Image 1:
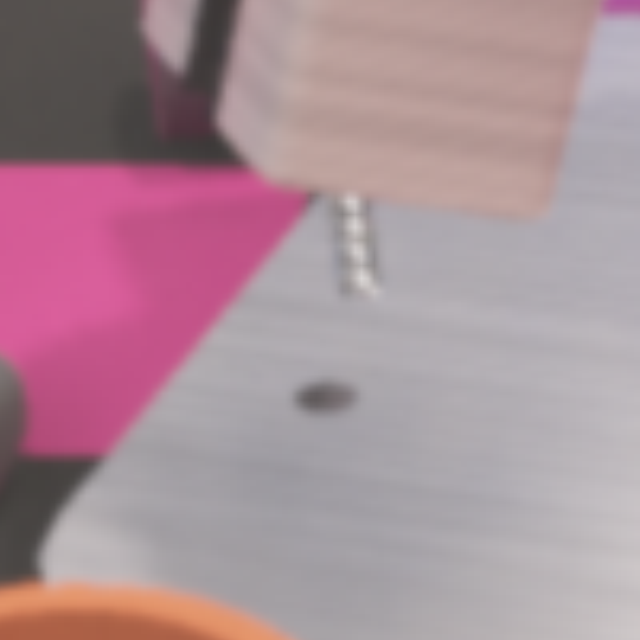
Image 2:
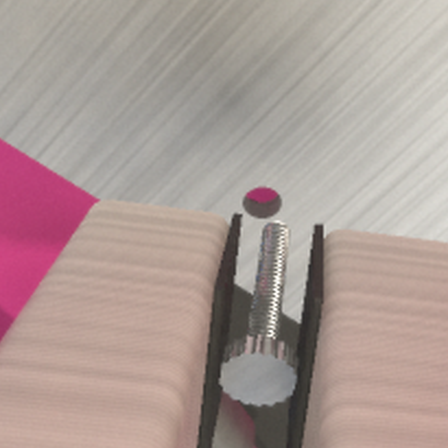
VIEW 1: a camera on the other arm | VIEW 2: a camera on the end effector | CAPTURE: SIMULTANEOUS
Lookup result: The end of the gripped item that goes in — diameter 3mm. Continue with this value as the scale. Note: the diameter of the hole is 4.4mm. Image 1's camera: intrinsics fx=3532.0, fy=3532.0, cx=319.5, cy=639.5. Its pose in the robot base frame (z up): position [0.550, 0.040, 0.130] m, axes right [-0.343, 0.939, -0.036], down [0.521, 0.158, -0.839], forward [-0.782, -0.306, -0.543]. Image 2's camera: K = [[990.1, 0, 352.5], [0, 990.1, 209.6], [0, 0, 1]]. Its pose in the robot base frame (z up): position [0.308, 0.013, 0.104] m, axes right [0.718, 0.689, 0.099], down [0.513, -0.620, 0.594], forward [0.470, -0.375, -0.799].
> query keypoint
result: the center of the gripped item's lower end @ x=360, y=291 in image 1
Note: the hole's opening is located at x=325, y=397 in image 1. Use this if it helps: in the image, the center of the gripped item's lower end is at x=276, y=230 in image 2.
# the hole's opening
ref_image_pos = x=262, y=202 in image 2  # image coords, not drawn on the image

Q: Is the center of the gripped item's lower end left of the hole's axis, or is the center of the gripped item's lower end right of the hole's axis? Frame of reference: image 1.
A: right
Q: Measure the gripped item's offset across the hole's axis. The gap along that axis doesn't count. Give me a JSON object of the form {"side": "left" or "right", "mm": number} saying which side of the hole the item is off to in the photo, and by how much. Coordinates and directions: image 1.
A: {"side": "right", "mm": 2.6}
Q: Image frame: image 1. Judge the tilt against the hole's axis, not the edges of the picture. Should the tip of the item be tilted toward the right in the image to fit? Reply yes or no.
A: no
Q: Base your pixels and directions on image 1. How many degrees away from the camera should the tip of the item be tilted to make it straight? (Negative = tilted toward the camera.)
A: 5°
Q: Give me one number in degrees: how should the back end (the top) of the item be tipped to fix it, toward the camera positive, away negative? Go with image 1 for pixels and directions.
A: +5°
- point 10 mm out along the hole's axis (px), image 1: x=320, y=265
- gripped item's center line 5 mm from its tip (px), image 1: x=351, y=221
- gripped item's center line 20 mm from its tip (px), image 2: x=258, y=375
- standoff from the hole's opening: 8.2 mm
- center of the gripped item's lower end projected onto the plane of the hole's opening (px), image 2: x=273, y=186
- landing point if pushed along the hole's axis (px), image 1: x=364, y=398
